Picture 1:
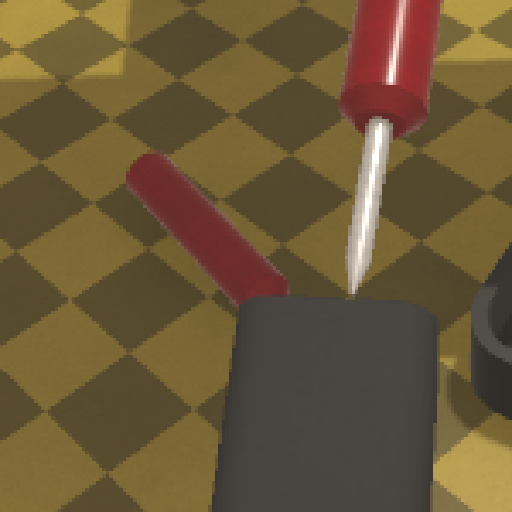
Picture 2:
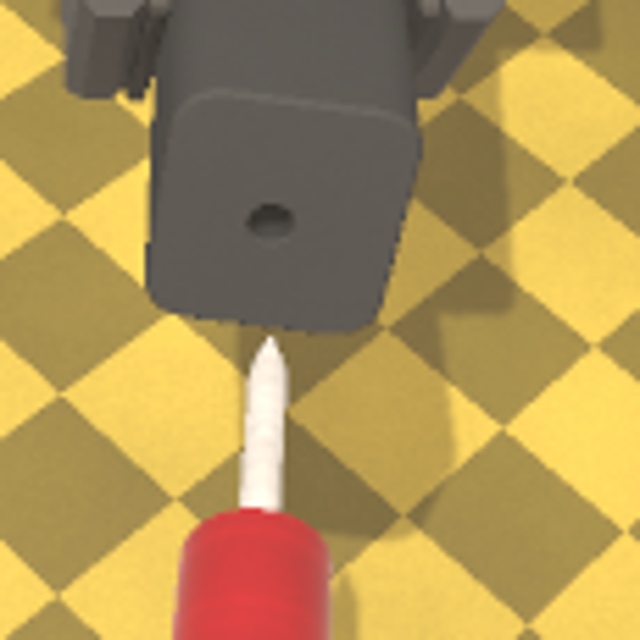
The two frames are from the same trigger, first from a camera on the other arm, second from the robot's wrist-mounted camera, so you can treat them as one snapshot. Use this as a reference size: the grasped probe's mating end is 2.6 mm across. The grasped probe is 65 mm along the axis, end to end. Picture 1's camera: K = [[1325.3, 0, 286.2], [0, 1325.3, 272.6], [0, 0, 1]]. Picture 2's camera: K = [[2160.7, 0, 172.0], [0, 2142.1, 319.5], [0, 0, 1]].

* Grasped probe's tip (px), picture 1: [352, 293]
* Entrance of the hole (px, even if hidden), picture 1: [348, 349]
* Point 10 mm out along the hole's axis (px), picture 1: [357, 254]
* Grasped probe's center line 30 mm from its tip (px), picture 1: [392, 50]
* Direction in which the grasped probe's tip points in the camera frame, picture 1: [-0.17, 0.87, -0.47]
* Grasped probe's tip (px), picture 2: [270, 338]
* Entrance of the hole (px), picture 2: [271, 224]
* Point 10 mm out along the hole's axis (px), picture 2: [273, 311]
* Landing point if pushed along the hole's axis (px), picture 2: [268, 269]
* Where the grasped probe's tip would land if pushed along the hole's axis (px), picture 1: [345, 367]

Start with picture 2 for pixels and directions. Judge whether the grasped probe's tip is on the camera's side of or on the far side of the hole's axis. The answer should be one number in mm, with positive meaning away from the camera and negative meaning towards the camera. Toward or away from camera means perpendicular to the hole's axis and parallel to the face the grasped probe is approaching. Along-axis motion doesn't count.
+4

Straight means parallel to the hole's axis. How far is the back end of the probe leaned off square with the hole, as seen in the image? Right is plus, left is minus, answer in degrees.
-3°

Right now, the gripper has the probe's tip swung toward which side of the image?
Right

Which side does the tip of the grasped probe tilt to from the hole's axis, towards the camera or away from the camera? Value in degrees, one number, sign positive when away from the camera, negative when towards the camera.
0

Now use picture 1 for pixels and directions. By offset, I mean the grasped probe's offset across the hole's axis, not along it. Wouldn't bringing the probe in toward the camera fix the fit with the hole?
Yes

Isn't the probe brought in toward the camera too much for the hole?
No
